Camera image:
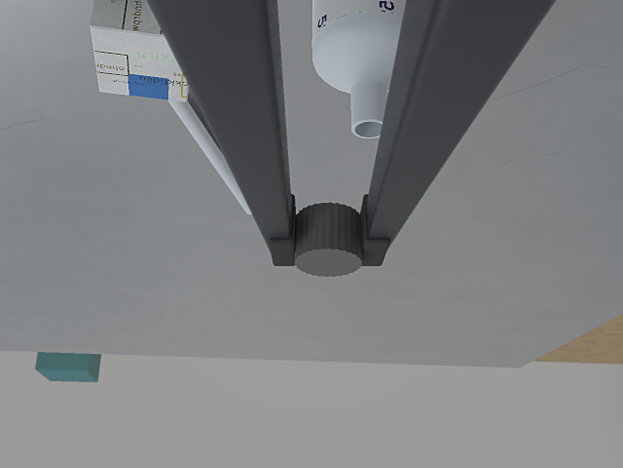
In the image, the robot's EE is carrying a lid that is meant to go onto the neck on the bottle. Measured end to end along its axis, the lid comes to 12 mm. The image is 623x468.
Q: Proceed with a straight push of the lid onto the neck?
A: No. Tilt the lid's back end 5 degrees away from the camera, pivoting on its leading end. Shift the lid 10.7 mm right and 15.8 mm away from the camera. Then push it straight on.
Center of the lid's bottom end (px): (328, 218)
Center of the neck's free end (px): (370, 129)
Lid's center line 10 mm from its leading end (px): (328, 257)
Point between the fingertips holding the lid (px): (327, 243)
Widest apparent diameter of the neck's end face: 37 px
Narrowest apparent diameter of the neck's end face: 19 px
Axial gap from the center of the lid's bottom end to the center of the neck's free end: 33.3 mm
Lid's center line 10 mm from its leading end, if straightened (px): (328, 258)
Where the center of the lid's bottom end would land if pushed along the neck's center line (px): (328, 97)
